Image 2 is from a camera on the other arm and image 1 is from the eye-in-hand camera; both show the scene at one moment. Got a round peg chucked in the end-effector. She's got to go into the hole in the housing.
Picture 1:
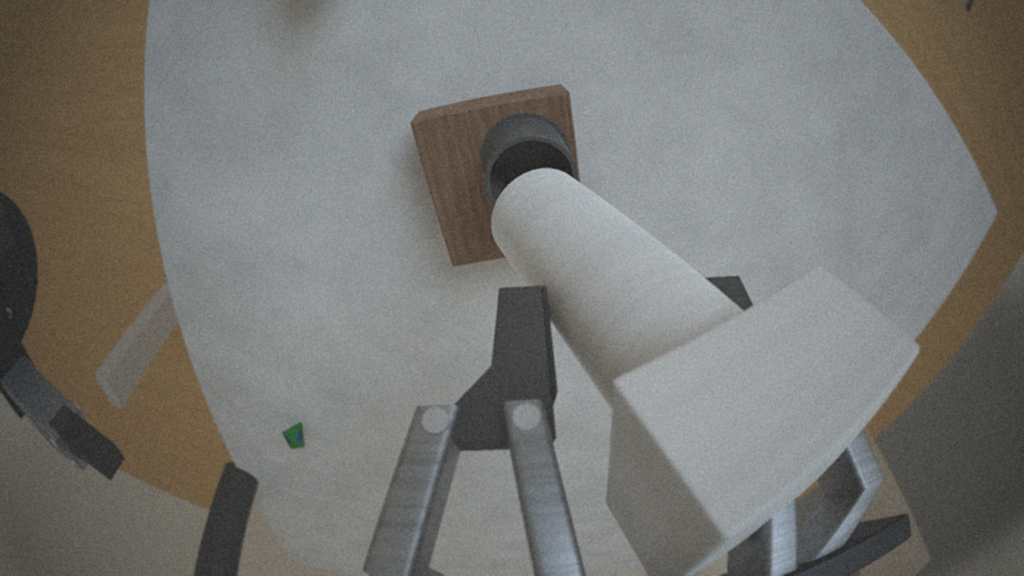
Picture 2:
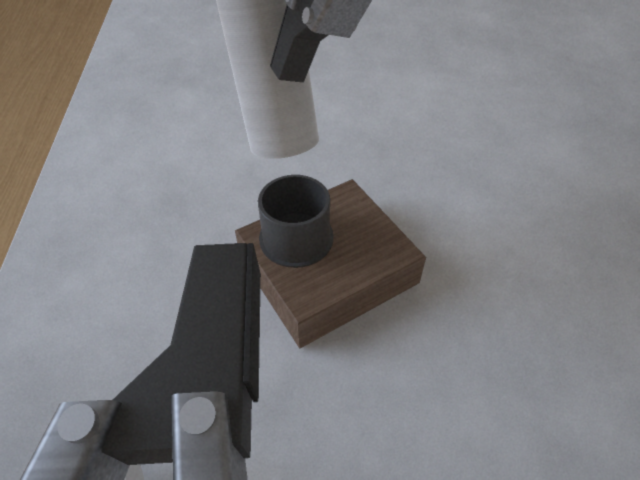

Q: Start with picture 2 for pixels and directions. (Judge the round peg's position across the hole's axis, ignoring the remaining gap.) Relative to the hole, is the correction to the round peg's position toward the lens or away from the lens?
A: Away from the lens
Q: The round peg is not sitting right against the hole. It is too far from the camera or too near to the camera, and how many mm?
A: Too near to the camera, by 1.5 mm.
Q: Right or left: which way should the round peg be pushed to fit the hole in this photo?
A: It should be pushed to the right.
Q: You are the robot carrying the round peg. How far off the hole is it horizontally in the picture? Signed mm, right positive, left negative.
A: -2.4 mm
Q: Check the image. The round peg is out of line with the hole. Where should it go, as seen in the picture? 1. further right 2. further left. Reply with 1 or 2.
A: 1
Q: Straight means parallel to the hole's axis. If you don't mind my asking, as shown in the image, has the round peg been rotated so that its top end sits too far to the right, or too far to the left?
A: Its top end sits 6° too far to the left.
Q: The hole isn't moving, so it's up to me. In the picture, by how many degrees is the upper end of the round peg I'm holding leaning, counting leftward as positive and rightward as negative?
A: 6°
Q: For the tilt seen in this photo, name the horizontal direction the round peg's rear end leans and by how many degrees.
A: Left, 6°
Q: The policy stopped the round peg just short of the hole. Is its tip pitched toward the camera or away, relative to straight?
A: Its tip is pitched toward the camera.
